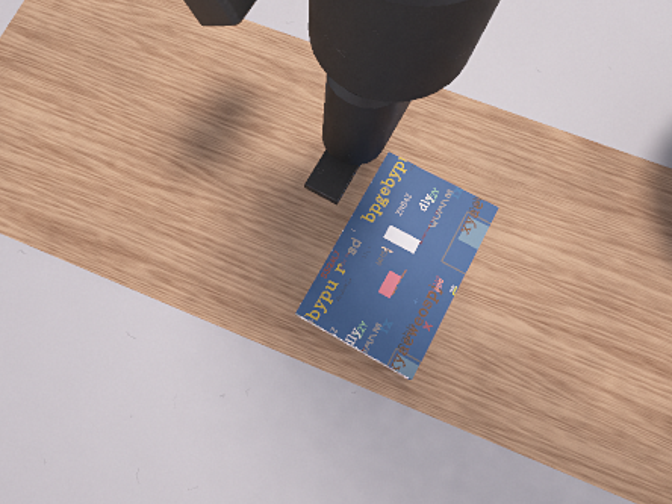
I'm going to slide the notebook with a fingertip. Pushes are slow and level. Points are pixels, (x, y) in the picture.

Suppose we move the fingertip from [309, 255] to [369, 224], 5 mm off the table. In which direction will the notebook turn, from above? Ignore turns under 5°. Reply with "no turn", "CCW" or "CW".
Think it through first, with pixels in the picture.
In the picture, it goes mostly right.
The center of mass is at [398, 260].
The push's line passes above the center of mass.
Pushing right, above the center of mass, turns it clockwise.
Answer: CW
